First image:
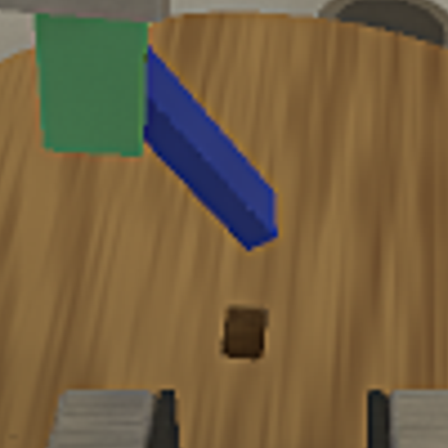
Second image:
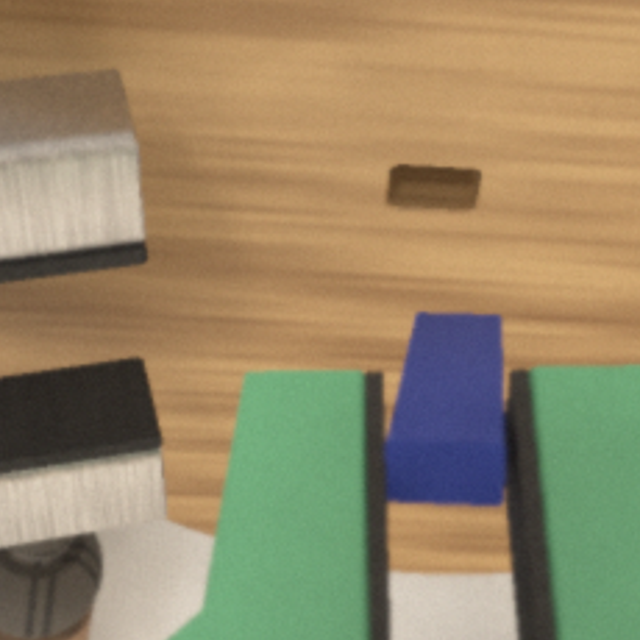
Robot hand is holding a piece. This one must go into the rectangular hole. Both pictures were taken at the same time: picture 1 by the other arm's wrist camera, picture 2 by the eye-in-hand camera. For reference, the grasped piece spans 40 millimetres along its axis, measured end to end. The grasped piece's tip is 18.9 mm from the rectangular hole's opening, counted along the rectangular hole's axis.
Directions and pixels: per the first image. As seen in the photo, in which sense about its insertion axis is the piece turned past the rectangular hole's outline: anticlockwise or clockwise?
anticlockwise
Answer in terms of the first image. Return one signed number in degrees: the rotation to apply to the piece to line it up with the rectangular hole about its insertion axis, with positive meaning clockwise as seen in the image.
6
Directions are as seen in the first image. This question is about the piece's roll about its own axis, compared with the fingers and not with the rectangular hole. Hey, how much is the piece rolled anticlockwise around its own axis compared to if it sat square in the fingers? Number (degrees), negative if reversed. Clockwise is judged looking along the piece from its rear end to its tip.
-2
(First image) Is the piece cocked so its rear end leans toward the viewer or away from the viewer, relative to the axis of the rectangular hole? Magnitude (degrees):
Toward, 9°
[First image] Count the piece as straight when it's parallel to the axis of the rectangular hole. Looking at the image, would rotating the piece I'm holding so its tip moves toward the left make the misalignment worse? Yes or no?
No
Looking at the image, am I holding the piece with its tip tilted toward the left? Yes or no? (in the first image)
No
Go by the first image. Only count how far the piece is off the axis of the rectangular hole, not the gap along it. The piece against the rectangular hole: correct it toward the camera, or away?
toward the camera
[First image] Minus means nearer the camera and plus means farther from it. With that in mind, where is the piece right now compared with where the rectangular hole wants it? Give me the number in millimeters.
+1.5 mm
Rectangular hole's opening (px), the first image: x=244, y=331
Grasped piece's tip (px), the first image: x=260, y=219
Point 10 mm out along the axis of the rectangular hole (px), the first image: x=248, y=278
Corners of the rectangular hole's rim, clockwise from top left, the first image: x=226, y=304, x=267, y=308, x=262, y=359, x=220, y=354
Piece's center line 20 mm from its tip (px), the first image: x=168, y=117
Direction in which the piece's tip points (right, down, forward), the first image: [0.47, 0.42, 0.78]
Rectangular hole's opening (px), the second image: x=433, y=189
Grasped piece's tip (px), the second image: x=458, y=336
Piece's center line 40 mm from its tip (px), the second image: x=444, y=473
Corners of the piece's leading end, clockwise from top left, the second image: x=415, y=312, x=502, y=314, x=500, y=361, x=414, y=358
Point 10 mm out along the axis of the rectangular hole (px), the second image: x=438, y=261
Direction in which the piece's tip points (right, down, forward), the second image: [0.08, -0.28, 0.96]
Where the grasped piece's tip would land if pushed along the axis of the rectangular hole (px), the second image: x=447, y=196
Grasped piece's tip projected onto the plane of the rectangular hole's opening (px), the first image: x=251, y=324
